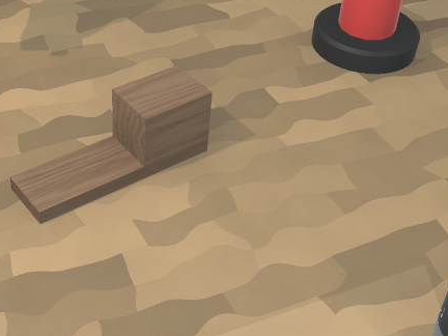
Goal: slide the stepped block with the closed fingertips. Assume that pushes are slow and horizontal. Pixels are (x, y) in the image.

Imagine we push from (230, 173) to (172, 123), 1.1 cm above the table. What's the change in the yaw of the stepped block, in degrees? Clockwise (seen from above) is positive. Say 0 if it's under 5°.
-47
